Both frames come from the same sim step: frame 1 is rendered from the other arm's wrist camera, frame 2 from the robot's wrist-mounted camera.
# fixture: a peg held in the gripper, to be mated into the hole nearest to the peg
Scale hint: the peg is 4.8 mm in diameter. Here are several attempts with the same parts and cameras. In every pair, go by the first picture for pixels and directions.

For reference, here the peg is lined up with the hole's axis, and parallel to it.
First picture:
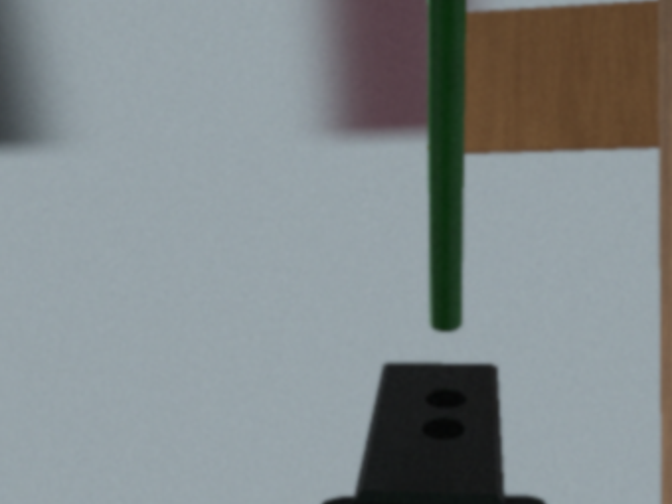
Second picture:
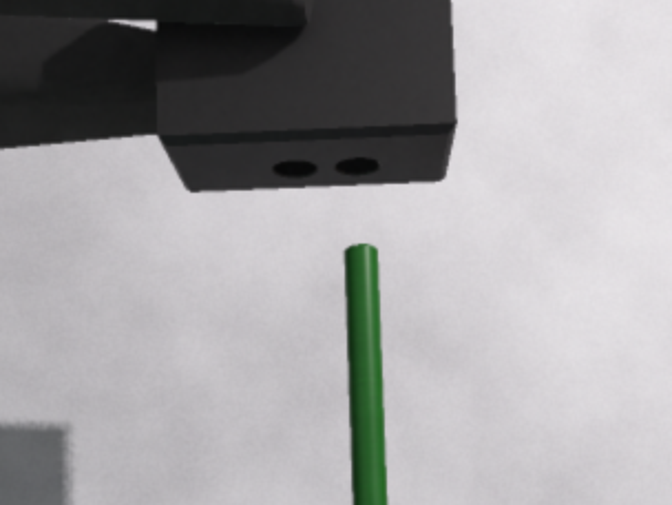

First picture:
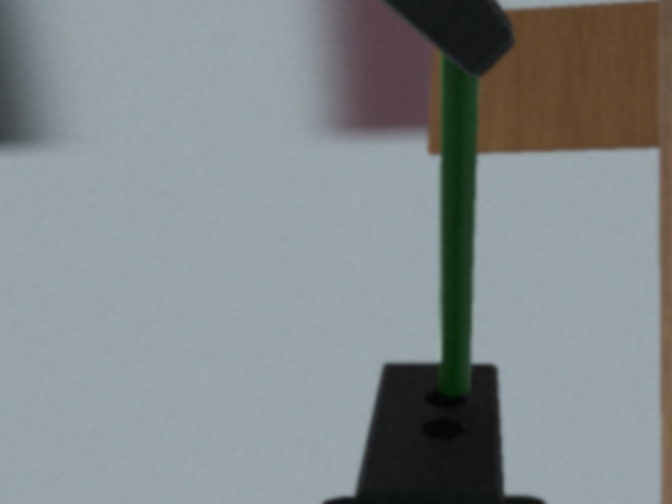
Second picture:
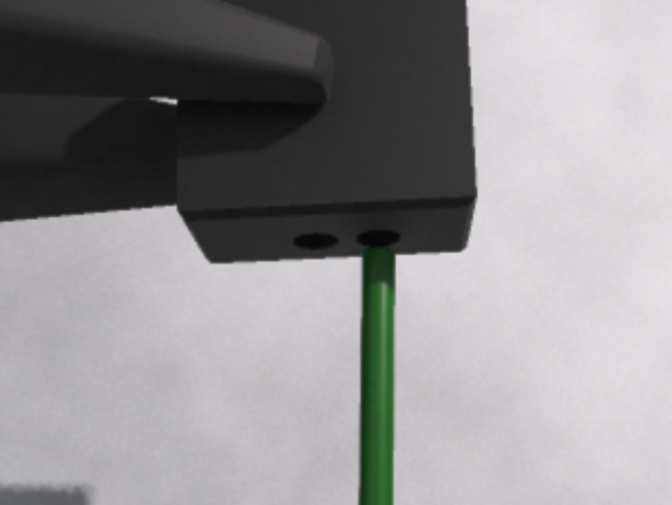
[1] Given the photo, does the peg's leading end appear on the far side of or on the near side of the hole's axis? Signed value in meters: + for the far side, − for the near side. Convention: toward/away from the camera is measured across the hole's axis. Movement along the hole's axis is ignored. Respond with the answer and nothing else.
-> 0.000
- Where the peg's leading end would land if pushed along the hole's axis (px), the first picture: [454, 398]
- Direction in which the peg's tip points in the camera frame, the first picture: [0.02, 0.88, 0.48]
